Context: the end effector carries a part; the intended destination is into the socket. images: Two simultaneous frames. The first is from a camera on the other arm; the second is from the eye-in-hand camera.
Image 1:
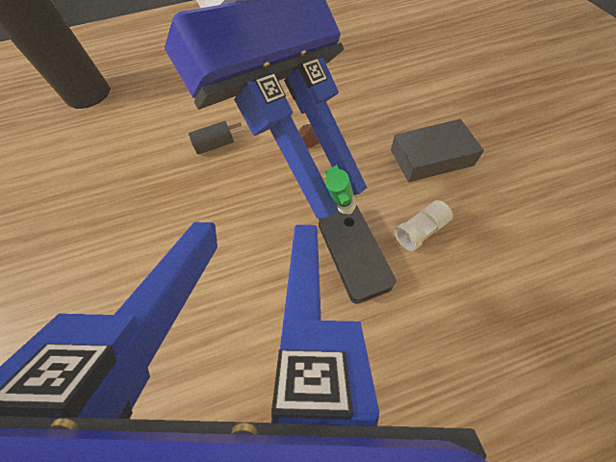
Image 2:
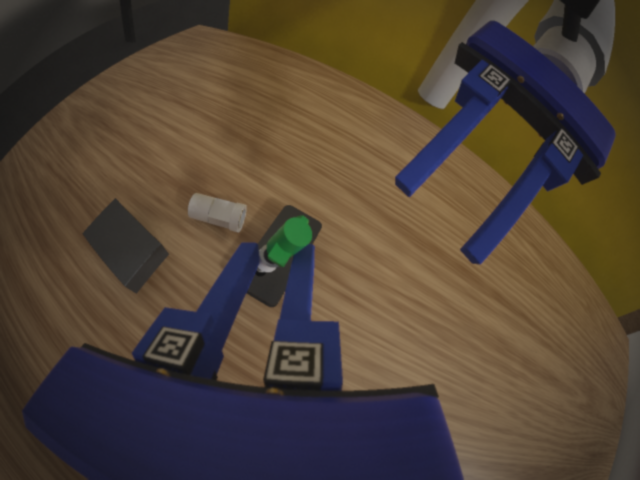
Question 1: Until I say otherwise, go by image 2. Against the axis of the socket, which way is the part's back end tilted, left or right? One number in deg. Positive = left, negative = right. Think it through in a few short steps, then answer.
Bottom at [260, 266]
50 mm back along its center line: [288, 240]
If it were straight, that would be at [263, 236]
The difference has a component of 25.6 px right
At about 1.78 px/mm, that's 25.6 / 1.78 = 14.4 mm
Its back end leans asin(14.4 / 50) = 17° that way, so its bottom points left
Answer: -17
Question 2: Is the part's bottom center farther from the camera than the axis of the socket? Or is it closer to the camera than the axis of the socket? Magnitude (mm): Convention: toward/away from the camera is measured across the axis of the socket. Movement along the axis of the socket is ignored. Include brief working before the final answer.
Image 2: bottom at [260, 266], socket at [260, 270]
Image 1: bottom at [348, 209], socket at [349, 222]
Let g be the gap along the axis, d the offset away from image 2's camera, and s the offset to the right in image 2
s ≈ -0.2 mm
In image 2 it looks 3.4 mm out along the axis: 0.31 g + 0.95 d = 3.4
In image 1 it looks 10.9 mm out along the axis: 0.49 g - 0.47 d - 0.74 s = 10.9
Solving: g = 19.3 mm, d = -2.7 mm
Answer: 2.7 mm closer
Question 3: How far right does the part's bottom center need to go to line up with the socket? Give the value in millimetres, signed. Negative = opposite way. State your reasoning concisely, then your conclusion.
Bottom at [260, 266], socket at [260, 270]
Gap along the axis ≈ 19.4 mm
Pushed straight in, it lands at [259, 274]
Its miss has a component of 0.2 px left
Scale that way ≈ 1.24 px/mm
Offset = 0.2 / 1.24 = 0.2 mm
Answer: 0.2
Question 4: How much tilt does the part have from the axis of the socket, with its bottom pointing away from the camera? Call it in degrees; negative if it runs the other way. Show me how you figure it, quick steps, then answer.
Bottom at [260, 266]
50 mm back along its center line: [288, 240]
If it were straight, that would be at [263, 236]
The difference has a component of 0.3 px closer to the camera
At about 1.62 px/mm, that's 0.3 / 1.62 = 0.2 mm
Its back end leans asin(0.2 / 50) = 0° that way
Answer: 0
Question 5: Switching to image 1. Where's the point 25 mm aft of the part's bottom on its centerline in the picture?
[344, 199]
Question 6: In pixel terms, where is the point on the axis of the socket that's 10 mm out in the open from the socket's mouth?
[349, 216]
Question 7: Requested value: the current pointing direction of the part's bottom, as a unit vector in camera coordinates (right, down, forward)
[0.25, 0.29, 0.93]
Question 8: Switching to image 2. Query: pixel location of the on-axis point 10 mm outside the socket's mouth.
[260, 266]
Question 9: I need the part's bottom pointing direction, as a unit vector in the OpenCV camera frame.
[-0.51, 0.37, 0.78]
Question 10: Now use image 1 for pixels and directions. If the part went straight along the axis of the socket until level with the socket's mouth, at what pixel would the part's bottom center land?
[346, 220]
